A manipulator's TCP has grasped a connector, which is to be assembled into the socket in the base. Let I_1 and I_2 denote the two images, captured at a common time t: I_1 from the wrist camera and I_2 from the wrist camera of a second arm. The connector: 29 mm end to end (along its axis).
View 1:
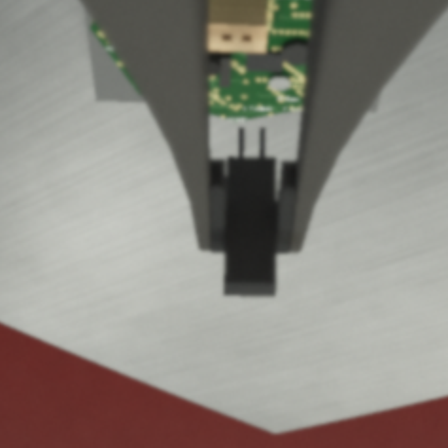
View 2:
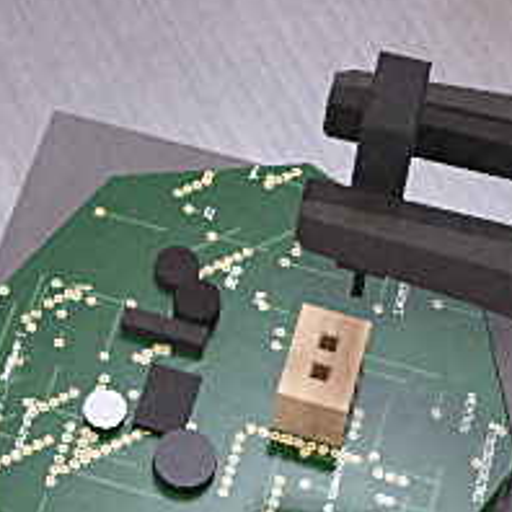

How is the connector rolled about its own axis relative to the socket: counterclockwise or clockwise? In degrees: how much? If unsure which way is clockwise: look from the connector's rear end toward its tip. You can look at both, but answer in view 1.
Counterclockwise, 2°
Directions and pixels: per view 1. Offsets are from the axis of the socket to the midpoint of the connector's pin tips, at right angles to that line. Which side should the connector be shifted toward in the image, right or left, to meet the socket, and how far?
Left, 3.0 mm
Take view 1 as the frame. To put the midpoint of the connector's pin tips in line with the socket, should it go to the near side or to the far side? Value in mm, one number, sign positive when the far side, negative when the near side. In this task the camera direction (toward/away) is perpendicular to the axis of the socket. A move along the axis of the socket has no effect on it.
2.2
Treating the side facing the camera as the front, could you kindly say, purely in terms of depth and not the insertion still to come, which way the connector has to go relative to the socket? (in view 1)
Toward the back
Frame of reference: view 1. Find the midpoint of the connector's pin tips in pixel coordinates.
[252, 129]
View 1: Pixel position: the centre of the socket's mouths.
[236, 38]
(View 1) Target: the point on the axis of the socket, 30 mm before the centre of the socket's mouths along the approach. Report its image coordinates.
[233, 181]
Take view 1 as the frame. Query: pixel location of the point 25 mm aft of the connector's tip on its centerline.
[250, 264]
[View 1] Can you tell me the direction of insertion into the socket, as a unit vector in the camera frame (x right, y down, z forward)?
[0.01, -0.86, 0.50]
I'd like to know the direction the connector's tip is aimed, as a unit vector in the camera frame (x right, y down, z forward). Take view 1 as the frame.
[0.01, -0.86, 0.51]
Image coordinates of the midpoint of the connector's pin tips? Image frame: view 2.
[360, 276]
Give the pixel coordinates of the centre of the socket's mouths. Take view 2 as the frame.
[324, 356]
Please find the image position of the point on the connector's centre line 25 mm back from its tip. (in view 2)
[391, 121]
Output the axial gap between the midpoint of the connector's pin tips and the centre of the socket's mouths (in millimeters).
21.2 mm
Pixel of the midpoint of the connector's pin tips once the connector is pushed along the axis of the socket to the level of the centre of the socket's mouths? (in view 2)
[340, 387]
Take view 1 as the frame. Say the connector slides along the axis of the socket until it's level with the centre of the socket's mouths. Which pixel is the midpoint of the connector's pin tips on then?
[253, 31]
